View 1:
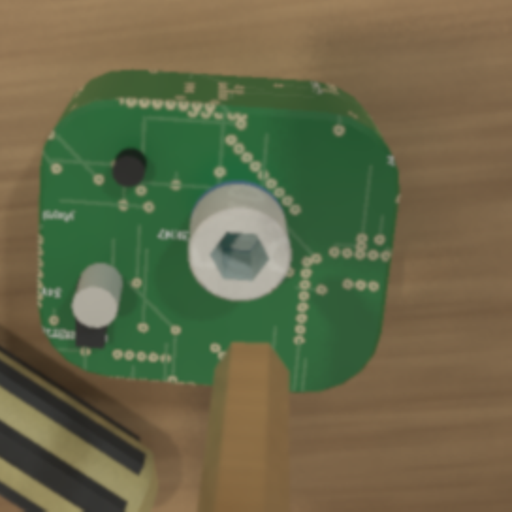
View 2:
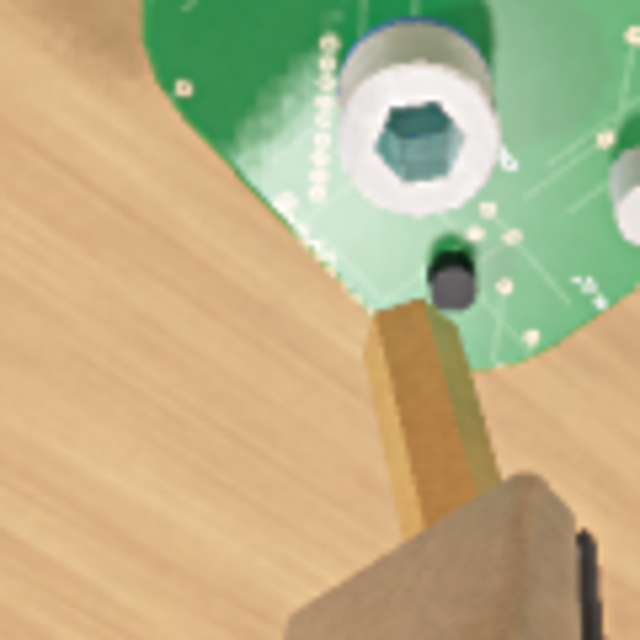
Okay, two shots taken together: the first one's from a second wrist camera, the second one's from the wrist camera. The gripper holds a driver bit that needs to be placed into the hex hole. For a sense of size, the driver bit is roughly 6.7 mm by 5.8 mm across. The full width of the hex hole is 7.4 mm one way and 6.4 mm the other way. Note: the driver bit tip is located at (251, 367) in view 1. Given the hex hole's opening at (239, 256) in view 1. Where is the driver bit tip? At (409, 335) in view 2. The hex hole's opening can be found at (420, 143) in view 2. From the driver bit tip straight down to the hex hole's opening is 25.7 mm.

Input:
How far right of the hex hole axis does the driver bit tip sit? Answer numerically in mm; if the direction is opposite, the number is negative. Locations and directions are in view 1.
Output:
0

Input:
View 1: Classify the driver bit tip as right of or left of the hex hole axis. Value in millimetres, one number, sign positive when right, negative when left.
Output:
0

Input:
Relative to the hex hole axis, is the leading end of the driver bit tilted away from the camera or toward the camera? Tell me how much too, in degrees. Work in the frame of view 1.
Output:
toward, 3°

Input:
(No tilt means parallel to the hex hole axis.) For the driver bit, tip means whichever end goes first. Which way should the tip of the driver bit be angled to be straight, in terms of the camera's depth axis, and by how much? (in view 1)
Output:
Away from the camera, 3°

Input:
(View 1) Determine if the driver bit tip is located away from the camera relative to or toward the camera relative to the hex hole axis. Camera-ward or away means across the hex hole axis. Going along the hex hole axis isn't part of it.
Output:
toward

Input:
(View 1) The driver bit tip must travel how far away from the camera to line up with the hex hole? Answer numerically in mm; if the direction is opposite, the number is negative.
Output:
2

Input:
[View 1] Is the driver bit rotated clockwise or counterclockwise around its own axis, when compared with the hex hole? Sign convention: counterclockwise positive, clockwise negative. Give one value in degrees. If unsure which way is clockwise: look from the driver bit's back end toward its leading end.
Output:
6

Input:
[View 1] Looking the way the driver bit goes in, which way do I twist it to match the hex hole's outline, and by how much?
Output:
Clockwise, 6°

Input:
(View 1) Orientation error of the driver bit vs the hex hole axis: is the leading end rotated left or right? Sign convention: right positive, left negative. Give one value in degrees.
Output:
5

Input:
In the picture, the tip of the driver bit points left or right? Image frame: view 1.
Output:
right
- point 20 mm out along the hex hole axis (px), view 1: (246, 353)
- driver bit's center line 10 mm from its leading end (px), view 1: (246, 449)
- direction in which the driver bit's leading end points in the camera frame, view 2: [-0.18, -0.69, 0.70]
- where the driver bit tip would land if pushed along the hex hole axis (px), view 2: (394, 160)
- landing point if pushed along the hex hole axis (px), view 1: (242, 238)
